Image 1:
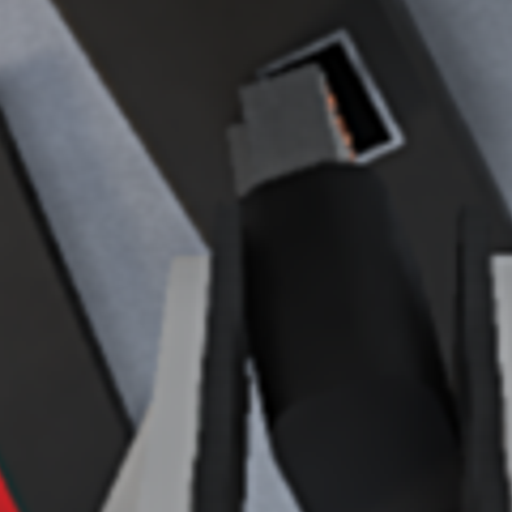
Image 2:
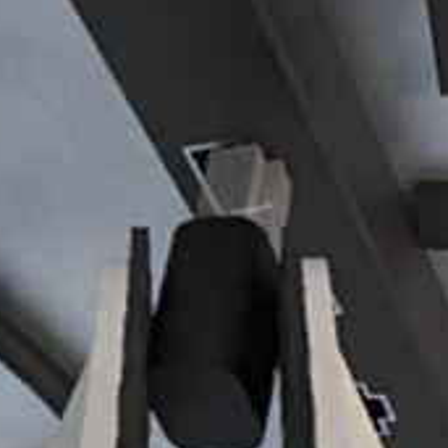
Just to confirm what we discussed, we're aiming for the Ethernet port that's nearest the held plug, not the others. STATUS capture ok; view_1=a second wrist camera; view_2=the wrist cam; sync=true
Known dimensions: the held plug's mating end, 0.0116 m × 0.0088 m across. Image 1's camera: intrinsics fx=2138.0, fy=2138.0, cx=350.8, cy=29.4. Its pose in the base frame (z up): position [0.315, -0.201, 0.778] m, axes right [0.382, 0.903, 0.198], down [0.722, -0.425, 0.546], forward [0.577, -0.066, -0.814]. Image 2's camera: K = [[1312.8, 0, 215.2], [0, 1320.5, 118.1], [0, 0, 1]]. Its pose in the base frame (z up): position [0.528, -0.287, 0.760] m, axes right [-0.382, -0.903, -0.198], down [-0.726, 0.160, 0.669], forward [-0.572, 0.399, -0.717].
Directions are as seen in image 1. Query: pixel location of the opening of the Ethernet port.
(330, 107)
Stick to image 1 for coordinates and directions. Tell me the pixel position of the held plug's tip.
(300, 126)
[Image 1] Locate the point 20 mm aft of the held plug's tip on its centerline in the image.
(334, 289)
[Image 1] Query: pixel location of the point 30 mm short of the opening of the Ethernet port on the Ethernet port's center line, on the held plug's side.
(411, 352)
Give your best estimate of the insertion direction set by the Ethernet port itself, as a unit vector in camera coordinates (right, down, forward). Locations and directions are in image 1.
[-0.20, -0.55, 0.81]
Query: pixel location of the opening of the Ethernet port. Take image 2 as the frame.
(228, 178)
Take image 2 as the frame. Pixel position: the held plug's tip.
(247, 177)
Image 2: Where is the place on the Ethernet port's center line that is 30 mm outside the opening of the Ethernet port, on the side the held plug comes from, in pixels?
(179, 357)
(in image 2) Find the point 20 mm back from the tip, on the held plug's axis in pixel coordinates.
(225, 291)
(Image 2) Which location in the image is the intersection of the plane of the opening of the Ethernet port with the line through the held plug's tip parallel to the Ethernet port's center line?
(247, 174)
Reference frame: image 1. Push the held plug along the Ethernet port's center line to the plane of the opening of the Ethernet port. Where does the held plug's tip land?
(299, 123)
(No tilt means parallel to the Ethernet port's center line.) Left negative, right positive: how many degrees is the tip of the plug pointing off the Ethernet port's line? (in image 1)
3°
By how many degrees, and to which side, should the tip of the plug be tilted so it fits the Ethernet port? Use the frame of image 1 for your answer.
3° to the left
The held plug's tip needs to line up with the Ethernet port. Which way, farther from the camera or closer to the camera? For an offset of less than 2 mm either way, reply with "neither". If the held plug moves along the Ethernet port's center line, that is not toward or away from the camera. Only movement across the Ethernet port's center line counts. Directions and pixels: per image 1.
neither
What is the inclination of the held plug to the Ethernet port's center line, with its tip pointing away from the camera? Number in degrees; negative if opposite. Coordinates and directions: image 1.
-1
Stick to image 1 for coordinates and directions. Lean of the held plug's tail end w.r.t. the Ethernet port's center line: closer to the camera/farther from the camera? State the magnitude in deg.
1° farther
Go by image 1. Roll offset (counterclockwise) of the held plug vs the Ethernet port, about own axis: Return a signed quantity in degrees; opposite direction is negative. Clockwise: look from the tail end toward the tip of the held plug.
-5
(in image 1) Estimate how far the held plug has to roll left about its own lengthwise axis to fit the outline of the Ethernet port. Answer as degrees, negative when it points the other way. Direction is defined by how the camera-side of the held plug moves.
5
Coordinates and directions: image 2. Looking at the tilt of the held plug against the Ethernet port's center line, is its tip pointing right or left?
left
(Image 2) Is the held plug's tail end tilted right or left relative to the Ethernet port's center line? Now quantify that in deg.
3° right
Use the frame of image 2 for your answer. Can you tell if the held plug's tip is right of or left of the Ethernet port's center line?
right
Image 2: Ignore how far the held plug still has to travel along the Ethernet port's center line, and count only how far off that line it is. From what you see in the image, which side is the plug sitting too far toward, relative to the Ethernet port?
The right
